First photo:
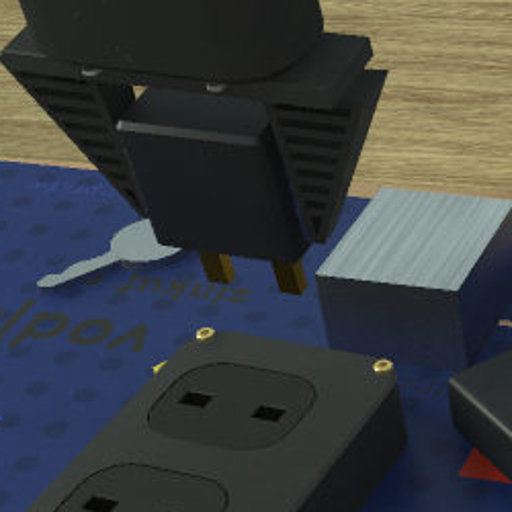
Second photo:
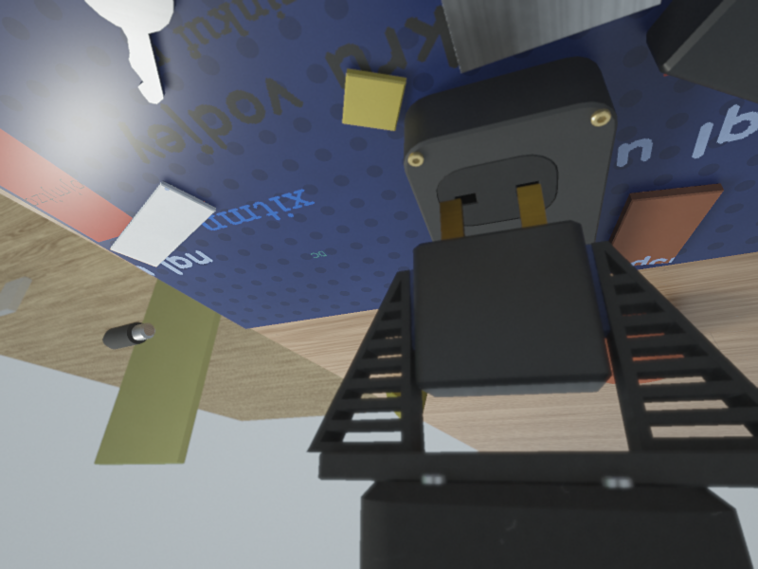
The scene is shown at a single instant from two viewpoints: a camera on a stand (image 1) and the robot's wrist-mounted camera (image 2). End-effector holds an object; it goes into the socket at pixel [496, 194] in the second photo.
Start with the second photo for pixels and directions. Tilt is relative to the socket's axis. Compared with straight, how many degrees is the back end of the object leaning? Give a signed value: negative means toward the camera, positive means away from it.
+7°
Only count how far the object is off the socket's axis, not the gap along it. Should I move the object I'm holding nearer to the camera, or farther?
I should move it farther.
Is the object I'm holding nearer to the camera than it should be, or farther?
It's nearer than it should be.
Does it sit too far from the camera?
No.
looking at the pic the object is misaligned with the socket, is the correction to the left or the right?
to the right
